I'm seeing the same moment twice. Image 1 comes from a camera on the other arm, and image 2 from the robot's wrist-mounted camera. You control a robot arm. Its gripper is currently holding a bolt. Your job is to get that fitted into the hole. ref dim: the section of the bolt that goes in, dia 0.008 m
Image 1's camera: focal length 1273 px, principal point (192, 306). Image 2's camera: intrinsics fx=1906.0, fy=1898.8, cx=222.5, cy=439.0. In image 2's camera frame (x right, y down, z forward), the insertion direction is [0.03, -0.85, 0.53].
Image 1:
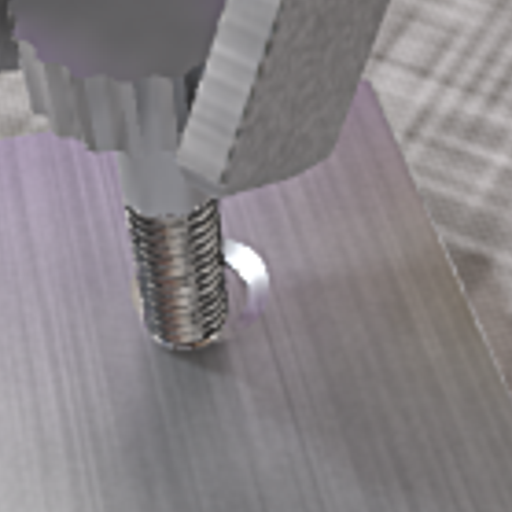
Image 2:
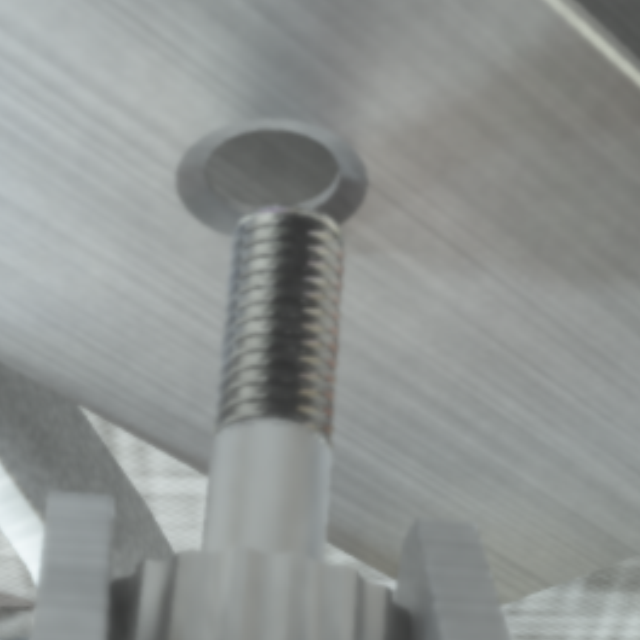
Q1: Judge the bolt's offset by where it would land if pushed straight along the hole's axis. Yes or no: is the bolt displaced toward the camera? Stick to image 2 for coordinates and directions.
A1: No
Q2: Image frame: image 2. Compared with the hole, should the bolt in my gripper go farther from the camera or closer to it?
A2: It should go closer to the camera.
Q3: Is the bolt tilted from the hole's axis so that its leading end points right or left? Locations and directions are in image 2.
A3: right
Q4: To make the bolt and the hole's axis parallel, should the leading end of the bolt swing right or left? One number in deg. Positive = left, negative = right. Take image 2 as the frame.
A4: 3
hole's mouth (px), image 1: (200, 287)
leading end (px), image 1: (186, 317)
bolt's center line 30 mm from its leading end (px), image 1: (153, 62)
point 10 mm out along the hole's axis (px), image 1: (197, 215)
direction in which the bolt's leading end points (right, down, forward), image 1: [0.08, 0.63, 0.77]
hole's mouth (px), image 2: (271, 183)
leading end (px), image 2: (289, 237)
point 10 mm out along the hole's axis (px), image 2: (269, 302)
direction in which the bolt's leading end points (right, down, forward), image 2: [0.08, -0.85, 0.52]
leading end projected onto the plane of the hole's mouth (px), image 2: (289, 224)
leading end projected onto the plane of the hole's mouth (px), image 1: (187, 324)
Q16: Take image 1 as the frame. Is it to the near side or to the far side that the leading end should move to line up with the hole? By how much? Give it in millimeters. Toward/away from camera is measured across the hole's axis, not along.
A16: far side, 4.4 mm
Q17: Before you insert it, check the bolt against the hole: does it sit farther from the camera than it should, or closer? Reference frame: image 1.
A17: Closer
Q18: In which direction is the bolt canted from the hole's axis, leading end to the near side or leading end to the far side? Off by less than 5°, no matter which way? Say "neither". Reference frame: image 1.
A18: neither
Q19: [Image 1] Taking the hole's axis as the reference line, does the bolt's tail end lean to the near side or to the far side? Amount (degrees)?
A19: far side, 1°
